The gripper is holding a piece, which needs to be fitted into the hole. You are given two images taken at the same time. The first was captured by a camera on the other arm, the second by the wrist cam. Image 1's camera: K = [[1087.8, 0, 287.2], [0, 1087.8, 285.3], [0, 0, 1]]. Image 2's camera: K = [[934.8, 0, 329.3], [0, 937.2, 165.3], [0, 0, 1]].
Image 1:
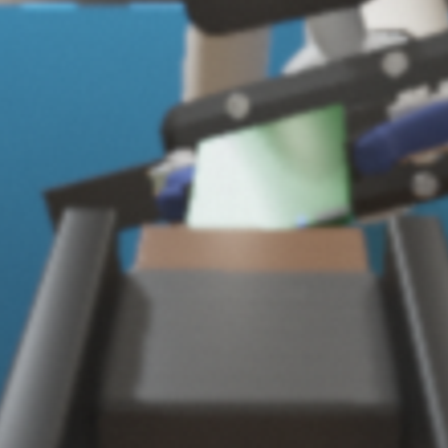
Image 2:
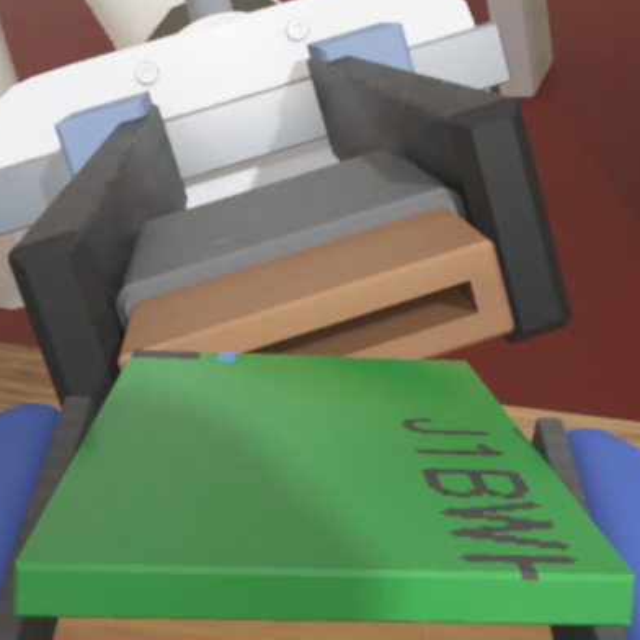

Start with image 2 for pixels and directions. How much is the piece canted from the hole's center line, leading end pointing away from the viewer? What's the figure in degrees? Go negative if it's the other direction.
6

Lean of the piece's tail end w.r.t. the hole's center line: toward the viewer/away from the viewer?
Toward

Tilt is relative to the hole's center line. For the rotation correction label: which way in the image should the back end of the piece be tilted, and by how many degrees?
Right, 2°

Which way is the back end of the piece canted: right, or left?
It's canted left.

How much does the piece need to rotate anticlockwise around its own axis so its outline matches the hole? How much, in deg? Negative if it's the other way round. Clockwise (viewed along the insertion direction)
20

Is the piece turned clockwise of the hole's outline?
Yes.

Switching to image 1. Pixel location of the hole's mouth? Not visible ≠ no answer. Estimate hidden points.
(252, 250)

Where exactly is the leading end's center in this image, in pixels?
(266, 240)

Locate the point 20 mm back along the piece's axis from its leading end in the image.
(270, 167)

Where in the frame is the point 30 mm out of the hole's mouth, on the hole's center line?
(253, 160)

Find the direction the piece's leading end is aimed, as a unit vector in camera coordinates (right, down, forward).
[-0.01, 0.60, -0.80]

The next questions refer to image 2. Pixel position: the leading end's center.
(301, 369)

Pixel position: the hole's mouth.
(321, 345)

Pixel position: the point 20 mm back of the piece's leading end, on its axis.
(315, 476)

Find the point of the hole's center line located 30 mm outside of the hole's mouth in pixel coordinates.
(402, 576)

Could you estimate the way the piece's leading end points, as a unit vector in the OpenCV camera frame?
[-0.07, -0.06, 1.00]

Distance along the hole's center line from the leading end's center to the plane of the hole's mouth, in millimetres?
3.0 mm

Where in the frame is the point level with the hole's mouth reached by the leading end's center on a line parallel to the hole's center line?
(297, 354)

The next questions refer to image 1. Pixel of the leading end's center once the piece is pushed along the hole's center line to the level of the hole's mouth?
(267, 251)
